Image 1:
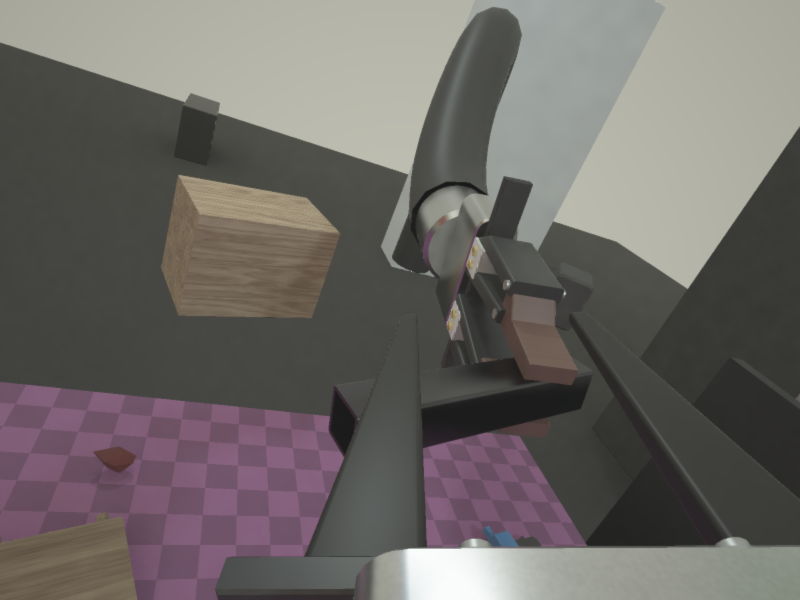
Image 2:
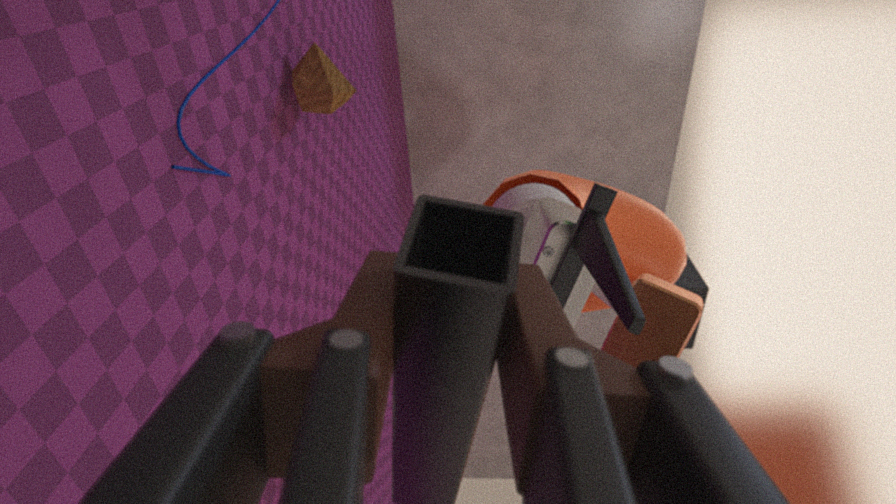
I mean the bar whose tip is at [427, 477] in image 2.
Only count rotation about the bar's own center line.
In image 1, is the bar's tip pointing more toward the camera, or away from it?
Toward
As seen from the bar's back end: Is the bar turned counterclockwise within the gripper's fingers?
No
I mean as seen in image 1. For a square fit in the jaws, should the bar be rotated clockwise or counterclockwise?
Clockwise
